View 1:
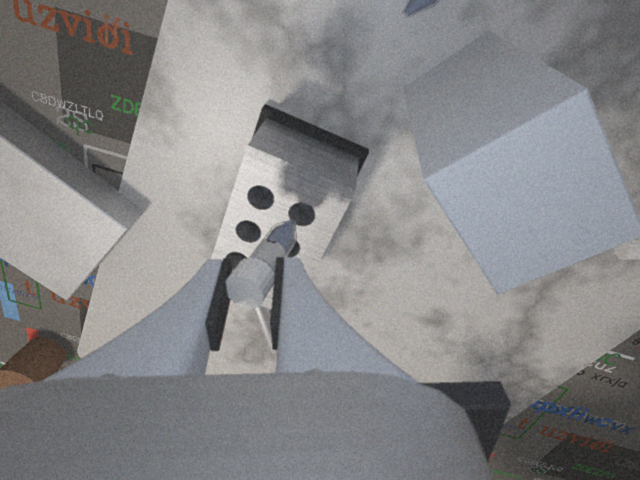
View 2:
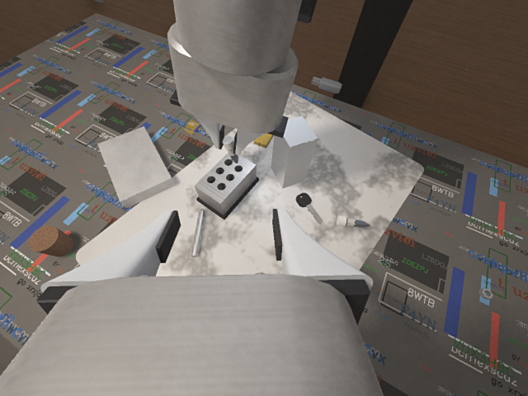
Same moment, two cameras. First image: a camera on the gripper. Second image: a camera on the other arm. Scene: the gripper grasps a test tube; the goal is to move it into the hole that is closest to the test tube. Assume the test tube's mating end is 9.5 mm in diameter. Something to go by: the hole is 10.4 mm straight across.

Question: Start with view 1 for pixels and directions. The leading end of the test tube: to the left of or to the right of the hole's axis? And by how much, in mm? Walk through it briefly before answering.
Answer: Tip at x=292, y=222, hole at x=301, y=214
Gap along the axis ≈ 8.3 mm
Pushed straight in, it lands at x=296, y=210
Its miss has a component of 6.3 px left
Scale that way ≈ 2.72 px/mm
Offset = 6.3 / 2.72 = 2.3 mm
=> left, 2.3 mm
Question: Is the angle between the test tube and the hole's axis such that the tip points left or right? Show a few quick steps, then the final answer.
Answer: Tip at x=292, y=222
30 mm back along its center line: x=257, y=273
If it were straight, that would be at x=275, y=274
The difference has a component of 18.4 px left
At about 3.42 px/mm, that's 18.4 / 3.42 = 5.4 mm
Its back end leans asin(5.4 / 30) = 10° that way, so its tip points right
=> right
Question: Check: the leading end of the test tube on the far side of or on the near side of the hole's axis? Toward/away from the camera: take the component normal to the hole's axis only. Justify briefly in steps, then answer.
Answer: View 1: tip at x=292, y=222, hole at x=301, y=214
View 2: tip at x=237, y=163, hole at x=238, y=168
Let g be the gap along the axis, d the offset away from view 1's camera, and s the offset to the right in view 1
s ≈ -2.3 mm
In view 1 it looks 3.4 mm out along the axis: 0.52 g + 0.86 d + 0.01 s = 3.4
In view 2 it looks 6.7 mm out along the axis: 0.59 g - 0.64 d - 0.49 s = 6.7
Solving: g = 8.3 mm, d = -1.0 mm
=> near side
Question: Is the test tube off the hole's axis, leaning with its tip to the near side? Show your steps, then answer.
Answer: Tip at x=292, y=222
30 mm back along its center line: x=257, y=273
If it were straight, that would be at x=275, y=274
The difference has a component of 5.4 px to the far side
At about 2.62 px/mm, that's 5.4 / 2.62 = 2.1 mm
Its back end leans asin(2.1 / 30) = 4° that way, so its tip points to the near side
=> yes
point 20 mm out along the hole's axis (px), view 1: x=292, y=244
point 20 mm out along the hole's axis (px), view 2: x=237, y=158
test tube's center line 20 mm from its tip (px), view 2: x=232, y=152
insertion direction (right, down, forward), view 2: [-0.02, 0.48, 0.88]
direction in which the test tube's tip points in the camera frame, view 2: [0.17, 0.50, 0.85]
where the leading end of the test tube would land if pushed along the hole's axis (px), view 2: x=237, y=167
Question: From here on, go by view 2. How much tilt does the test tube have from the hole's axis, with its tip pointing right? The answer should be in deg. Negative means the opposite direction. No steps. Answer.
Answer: +11
